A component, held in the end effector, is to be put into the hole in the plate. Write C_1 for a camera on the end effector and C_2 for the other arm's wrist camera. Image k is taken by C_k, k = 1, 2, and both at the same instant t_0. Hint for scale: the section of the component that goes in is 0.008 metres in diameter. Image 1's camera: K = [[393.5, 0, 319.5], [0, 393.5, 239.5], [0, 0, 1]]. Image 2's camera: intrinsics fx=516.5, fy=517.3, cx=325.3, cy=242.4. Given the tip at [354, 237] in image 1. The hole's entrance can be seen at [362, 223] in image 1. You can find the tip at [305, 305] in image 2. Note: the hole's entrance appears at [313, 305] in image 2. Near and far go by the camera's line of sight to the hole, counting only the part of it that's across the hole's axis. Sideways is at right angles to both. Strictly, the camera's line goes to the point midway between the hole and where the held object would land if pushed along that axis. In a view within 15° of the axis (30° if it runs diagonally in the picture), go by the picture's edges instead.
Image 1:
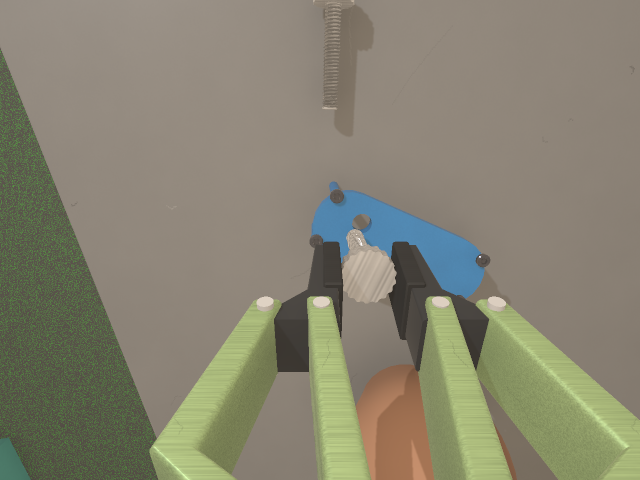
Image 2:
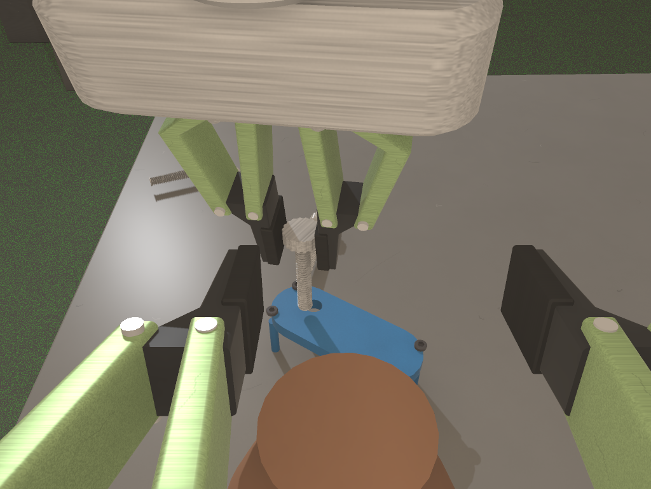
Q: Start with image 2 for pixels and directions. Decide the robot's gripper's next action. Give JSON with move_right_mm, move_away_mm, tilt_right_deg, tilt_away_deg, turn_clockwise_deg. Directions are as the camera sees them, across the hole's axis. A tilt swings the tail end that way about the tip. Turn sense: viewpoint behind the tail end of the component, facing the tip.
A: {"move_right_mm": 4.8, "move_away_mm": 4.4, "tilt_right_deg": 1, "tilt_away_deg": -1, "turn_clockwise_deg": 0}
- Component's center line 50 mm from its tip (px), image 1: [367, 274]
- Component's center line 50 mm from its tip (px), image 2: [302, 234]
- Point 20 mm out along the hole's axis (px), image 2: [313, 280]
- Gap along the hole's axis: 5 mm
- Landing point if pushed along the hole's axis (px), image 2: [305, 311]
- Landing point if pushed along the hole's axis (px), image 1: [353, 234]
